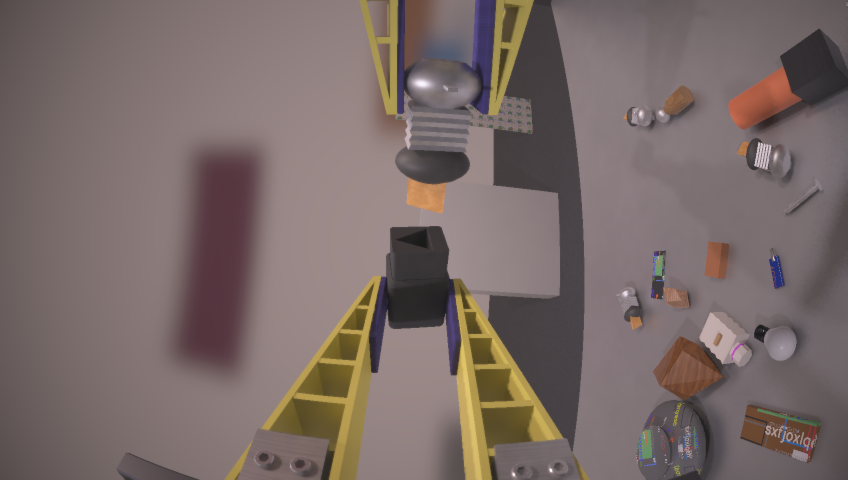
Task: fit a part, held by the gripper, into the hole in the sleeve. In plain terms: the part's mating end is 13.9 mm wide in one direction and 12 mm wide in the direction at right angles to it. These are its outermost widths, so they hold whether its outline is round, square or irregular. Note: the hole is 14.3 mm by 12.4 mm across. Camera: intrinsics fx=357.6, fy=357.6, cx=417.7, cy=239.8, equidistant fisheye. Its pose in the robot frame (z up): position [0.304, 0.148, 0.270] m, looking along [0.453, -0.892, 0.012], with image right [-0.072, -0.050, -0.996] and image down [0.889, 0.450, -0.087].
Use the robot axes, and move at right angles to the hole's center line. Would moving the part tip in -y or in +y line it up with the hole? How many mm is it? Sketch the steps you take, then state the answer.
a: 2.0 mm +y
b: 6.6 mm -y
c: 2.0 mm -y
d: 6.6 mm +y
Move right ≈ -2.7 mm, along [-0.02, -0.01, -1.00]
Move away from the camera ≈ -6.6 mm, along [-0.11, -0.99, 0.01]
y: -2.7 × -0.01 + -6.6 × -0.99 = 6.6 mm
So: d
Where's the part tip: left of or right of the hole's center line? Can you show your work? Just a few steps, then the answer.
Tip at (428, 204), hole at (418, 239)
Gap along the axis ≈ 10.8 mm
Pushed straight in, it lands at (426, 230)
Its miss has a component of 7.1 px right
Scale that way ≈ 2.68 px/mm
Offset = 7.1 / 2.68 = 2.6 mm
So: Right
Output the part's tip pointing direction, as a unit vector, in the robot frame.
[0.99, -0.10, 0.02]
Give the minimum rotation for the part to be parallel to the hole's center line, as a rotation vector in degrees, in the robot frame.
[0, 2, 0]
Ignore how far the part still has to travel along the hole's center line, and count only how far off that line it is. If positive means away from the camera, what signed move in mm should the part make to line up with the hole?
-6.6 mm
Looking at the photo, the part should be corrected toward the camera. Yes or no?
Yes
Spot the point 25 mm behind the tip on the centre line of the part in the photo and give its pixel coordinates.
(435, 139)
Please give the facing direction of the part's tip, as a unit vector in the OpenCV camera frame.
[-0.09, 0.84, 0.54]
